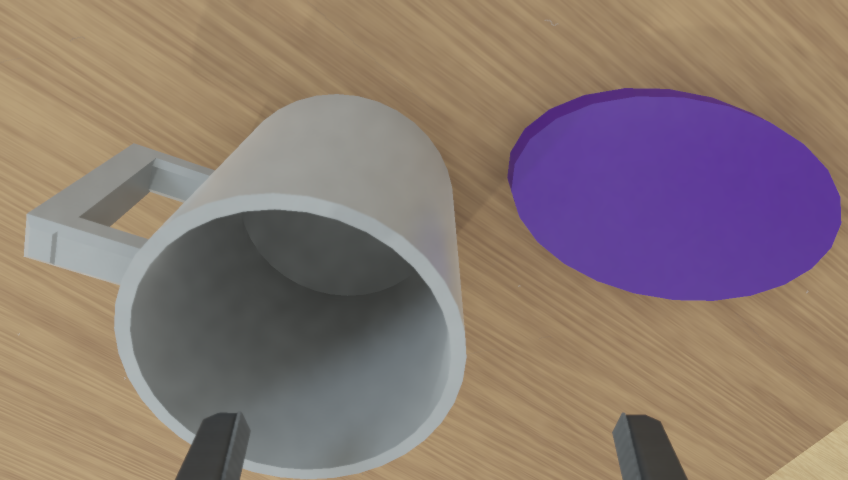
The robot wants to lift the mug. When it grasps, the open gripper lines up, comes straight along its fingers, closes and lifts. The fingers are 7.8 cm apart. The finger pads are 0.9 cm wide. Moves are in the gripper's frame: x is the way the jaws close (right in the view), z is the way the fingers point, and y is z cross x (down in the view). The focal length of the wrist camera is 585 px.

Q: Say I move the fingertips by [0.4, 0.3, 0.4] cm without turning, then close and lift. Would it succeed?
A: No

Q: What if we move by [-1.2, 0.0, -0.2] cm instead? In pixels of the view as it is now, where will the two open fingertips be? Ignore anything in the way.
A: [188, 427] and [560, 429]

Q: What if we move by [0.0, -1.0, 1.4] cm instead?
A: [249, 339] and [613, 339]
